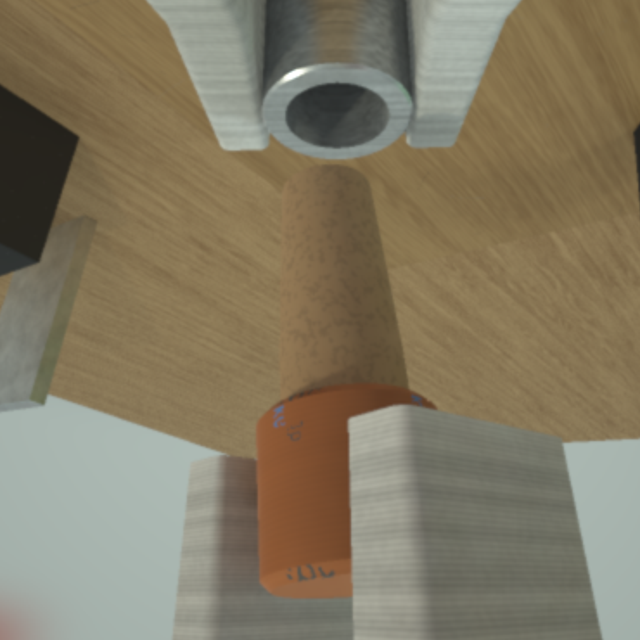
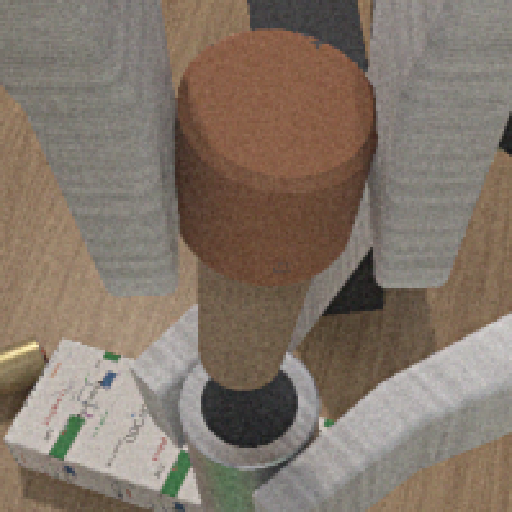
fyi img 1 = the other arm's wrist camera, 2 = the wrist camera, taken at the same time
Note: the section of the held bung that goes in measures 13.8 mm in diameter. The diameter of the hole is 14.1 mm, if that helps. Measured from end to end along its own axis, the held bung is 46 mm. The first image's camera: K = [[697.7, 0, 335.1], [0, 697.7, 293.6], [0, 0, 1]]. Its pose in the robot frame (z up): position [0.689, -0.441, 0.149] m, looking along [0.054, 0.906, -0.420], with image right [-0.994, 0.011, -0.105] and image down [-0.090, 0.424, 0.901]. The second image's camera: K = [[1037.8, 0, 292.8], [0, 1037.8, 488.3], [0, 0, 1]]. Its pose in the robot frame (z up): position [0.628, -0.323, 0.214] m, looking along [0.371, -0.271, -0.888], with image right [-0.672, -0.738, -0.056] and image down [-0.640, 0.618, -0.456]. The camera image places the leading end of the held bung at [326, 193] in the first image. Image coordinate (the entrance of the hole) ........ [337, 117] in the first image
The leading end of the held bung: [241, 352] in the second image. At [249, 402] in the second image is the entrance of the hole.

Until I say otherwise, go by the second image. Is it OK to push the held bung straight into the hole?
Not yet. Swing the held bung's back end 7° left, pivoting on its tip. Move the held bung 1.6 mm closer to the camera. Then push it straight in.
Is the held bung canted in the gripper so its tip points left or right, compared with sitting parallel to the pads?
Left
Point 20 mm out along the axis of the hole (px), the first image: [339, 250]
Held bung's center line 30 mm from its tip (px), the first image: [346, 418]
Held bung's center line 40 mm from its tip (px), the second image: [273, 148]
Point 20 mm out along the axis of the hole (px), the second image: [242, 332]
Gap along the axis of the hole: 12.2 mm
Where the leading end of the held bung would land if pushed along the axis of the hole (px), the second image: [245, 393]
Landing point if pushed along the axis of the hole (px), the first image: [326, 115]
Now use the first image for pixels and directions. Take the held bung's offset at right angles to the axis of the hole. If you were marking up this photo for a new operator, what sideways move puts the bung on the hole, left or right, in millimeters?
Right, 1.5 mm
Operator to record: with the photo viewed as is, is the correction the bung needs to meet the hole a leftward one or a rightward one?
Rightward
